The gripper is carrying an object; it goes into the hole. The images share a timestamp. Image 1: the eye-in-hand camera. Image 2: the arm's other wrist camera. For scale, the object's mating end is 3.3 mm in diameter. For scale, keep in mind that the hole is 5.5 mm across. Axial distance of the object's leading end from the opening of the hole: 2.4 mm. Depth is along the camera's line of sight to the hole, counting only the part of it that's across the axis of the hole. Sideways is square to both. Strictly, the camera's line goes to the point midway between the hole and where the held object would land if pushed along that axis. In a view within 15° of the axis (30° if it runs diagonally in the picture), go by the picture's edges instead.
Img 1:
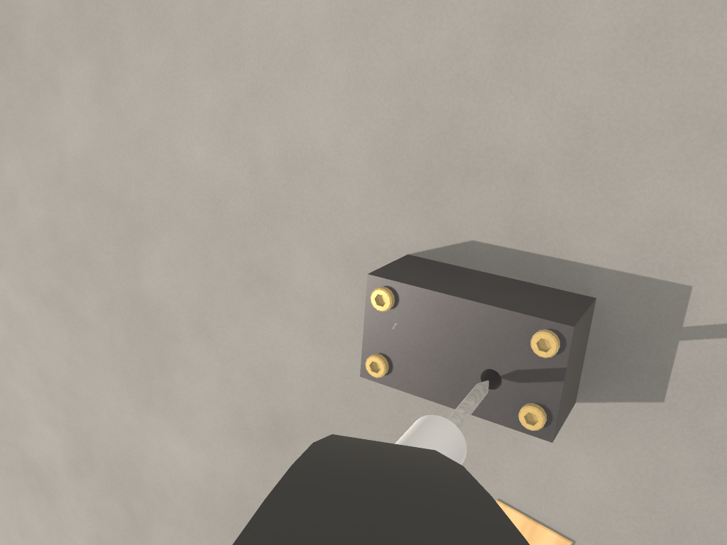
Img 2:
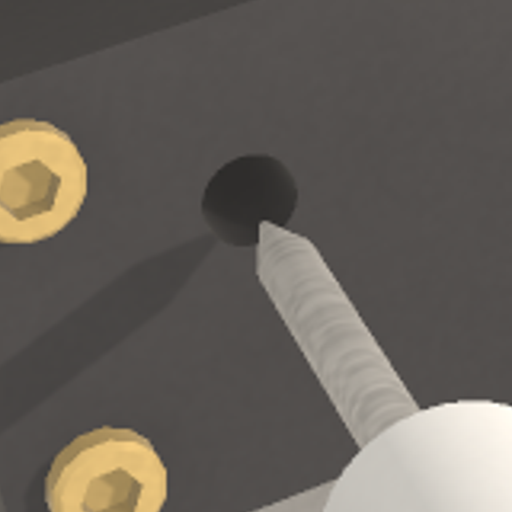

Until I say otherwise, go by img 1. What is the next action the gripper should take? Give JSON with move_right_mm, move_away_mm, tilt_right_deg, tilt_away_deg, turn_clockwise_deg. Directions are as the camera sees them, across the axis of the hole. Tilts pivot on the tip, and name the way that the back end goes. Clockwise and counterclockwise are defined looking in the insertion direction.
{"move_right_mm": 0.2, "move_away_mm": 0.4, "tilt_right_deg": -2, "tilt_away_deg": 2, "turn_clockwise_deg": 0}
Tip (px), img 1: [488, 381]
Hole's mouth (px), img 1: [491, 379]
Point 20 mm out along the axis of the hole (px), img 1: [459, 413]
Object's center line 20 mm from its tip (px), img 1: [459, 416]
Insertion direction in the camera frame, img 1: [0.51, -0.24, 0.82]
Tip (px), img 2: [263, 225]
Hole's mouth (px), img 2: [249, 200]
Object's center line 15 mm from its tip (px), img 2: [340, 349]
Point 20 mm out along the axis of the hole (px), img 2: [366, 357]
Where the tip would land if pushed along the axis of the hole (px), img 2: [251, 208]
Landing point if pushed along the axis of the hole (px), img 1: [491, 377]
